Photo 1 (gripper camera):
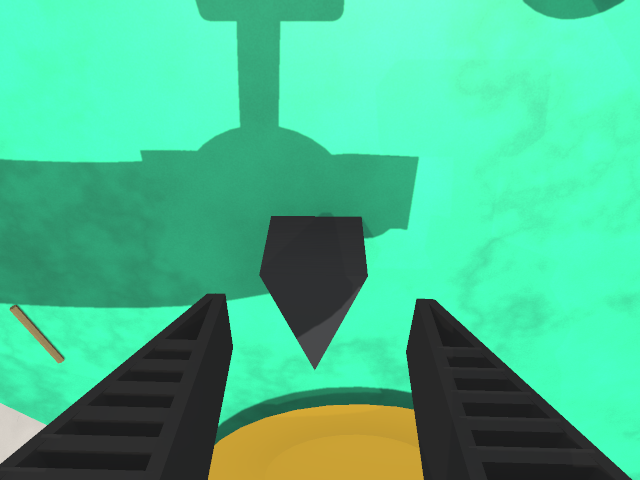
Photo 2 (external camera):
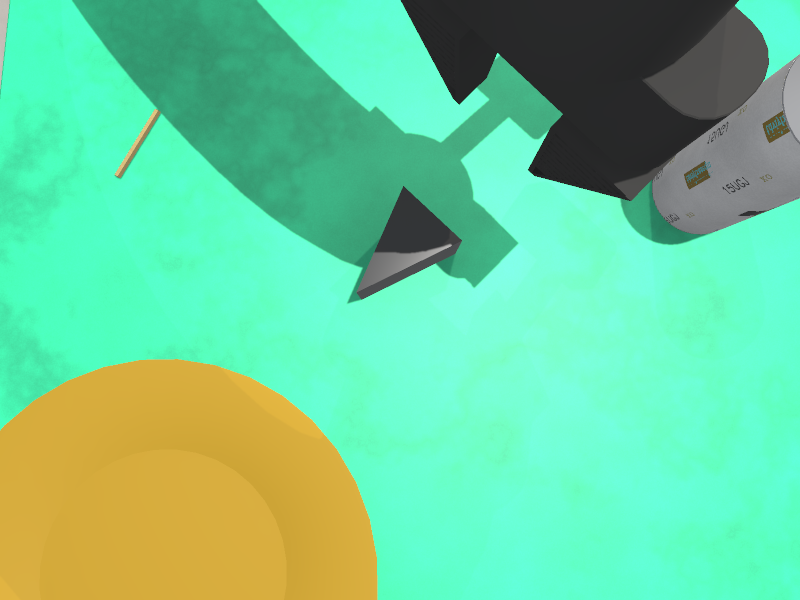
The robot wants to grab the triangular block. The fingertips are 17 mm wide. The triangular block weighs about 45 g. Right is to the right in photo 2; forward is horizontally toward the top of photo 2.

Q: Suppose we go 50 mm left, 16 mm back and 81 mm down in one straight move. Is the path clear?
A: No
